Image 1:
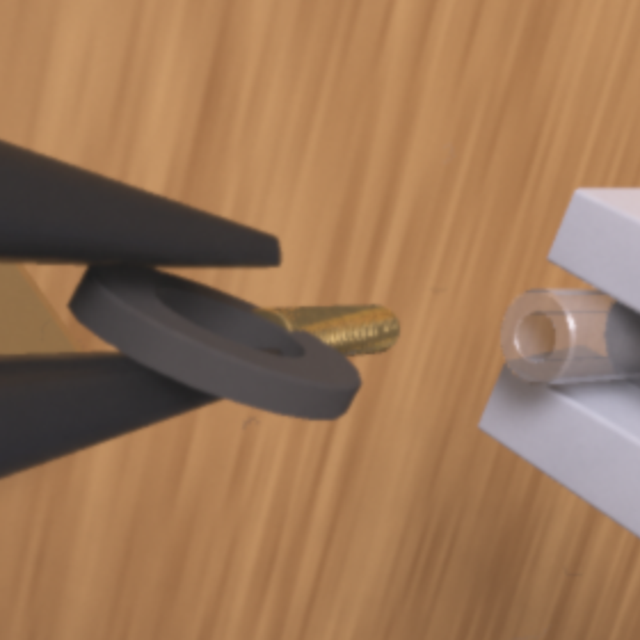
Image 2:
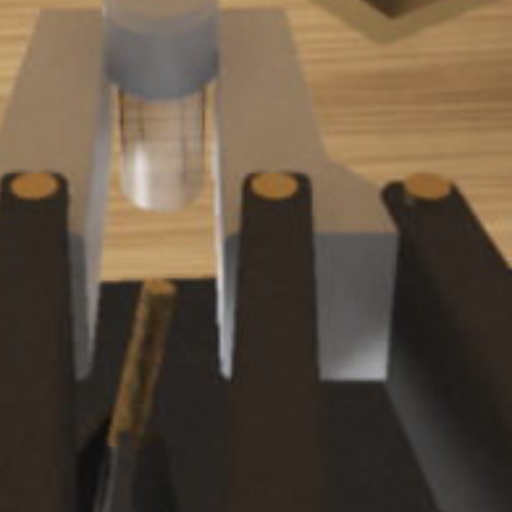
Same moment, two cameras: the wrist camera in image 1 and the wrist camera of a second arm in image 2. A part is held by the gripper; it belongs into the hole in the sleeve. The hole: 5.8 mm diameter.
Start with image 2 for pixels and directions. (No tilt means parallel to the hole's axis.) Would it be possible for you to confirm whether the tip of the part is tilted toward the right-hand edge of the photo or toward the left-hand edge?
It is tilted toward the right-hand edge.
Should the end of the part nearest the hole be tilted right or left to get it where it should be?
left
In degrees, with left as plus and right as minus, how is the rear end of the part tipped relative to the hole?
+13°
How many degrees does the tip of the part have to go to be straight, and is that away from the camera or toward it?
25°, toward the camera
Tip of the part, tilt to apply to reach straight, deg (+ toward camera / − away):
25°
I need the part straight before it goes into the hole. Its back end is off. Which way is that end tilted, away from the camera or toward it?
Toward the camera.
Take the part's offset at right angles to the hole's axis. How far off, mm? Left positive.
0.7 mm
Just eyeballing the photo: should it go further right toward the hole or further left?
It should go further right.
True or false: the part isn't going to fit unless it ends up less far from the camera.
True
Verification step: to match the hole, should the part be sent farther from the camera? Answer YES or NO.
NO
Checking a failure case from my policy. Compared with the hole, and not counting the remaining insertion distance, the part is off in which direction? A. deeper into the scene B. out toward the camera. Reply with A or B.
A
